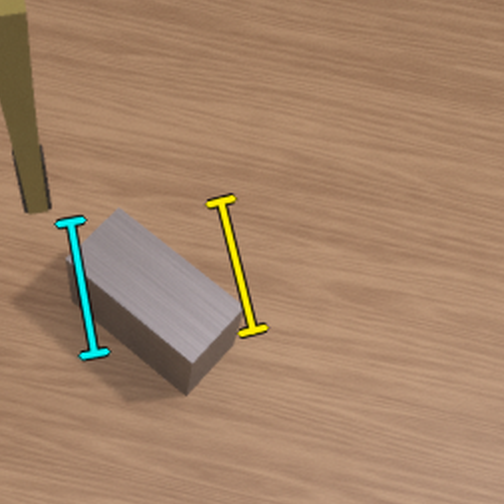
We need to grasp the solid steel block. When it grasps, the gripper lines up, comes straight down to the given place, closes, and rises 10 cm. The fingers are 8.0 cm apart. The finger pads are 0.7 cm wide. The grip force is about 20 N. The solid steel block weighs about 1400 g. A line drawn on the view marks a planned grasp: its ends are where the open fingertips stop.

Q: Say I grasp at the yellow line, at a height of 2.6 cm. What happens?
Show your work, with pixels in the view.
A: Open fingertips: [221, 201] and [253, 330]
Way in: clear.
Between the pads: nothing. They close 0.4 cm to the side of it.
Answer: The fingers miss it, and close on air.
